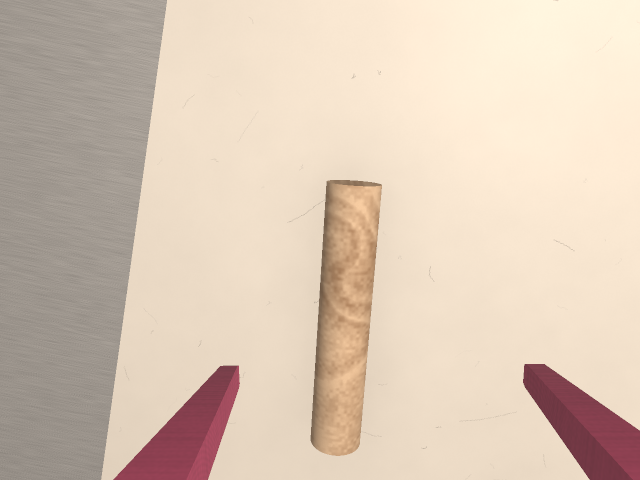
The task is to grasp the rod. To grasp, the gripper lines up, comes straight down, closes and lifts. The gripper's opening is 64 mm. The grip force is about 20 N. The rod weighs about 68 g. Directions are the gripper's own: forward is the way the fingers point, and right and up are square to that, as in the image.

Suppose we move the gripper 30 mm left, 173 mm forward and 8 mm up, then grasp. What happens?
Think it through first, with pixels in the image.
Open fingertips: (242, 216) and (355, 214)
Their height above the table: 9 mm
Way in: a finger hits the rod at (356, 216).
Answer: A finger hits the rod on the way in.

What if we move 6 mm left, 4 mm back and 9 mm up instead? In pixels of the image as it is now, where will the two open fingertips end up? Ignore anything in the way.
(207, 345) and (506, 343)

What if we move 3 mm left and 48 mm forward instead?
(258, 303) and (458, 301)
